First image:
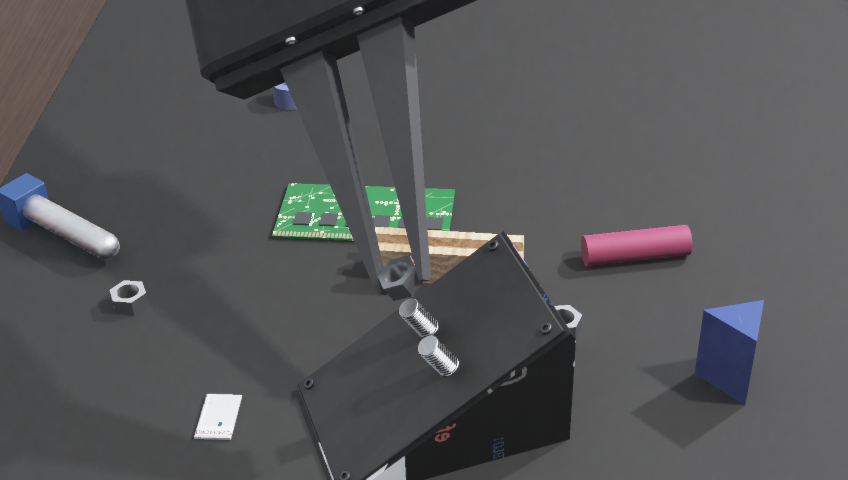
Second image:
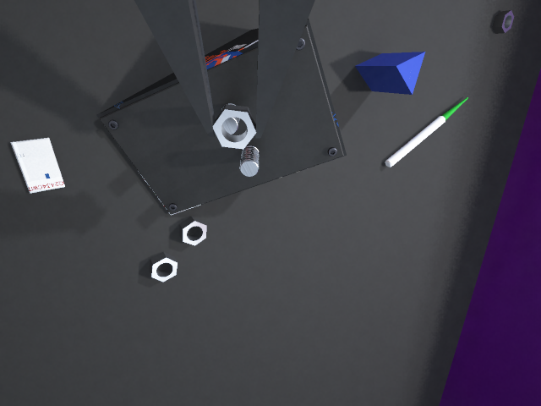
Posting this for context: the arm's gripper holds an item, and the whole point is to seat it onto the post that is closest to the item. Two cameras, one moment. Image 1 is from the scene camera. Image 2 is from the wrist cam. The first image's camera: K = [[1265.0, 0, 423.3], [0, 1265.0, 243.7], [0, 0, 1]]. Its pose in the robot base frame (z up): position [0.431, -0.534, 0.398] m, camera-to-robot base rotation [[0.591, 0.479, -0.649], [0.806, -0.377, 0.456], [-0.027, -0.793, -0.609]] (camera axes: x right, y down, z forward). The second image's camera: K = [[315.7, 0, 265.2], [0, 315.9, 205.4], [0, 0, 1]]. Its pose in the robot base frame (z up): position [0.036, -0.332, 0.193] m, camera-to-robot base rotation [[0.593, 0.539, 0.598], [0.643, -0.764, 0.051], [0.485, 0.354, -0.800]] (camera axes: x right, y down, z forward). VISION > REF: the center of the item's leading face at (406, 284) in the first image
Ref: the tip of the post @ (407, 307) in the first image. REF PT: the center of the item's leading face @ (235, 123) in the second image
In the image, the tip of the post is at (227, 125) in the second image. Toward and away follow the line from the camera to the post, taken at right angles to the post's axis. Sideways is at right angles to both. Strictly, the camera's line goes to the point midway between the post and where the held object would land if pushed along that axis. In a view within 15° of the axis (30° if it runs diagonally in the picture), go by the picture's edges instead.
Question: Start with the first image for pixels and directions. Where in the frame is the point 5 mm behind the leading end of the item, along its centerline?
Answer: (400, 277)

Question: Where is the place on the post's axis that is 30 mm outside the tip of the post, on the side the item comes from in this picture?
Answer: (369, 268)

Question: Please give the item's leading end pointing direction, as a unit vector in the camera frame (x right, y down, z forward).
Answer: [0.49, 0.63, 0.60]

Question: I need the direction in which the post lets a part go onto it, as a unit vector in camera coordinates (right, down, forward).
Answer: [0.52, 0.56, 0.65]

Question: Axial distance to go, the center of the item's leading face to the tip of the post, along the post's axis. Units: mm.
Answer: 8.6 mm

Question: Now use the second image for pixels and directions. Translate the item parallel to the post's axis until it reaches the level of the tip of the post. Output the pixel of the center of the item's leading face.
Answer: (237, 116)

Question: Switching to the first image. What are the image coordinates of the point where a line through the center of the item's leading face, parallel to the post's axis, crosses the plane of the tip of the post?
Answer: (417, 295)

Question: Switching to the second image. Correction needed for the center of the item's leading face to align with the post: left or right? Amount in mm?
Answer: left, 3.3 mm

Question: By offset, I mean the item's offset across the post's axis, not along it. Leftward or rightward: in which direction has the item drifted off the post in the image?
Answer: Rightward

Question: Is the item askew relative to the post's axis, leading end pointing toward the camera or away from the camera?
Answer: away

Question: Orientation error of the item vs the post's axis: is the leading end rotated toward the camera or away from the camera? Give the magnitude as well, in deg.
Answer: away, 5°

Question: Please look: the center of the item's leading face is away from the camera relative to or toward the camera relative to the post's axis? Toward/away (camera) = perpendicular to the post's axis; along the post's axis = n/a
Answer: toward

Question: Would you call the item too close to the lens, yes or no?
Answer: Yes

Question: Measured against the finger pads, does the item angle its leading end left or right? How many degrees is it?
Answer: 0°

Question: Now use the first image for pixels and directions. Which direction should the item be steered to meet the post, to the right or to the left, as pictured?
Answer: It should be steered to the left.

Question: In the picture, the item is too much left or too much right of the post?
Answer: Too much right
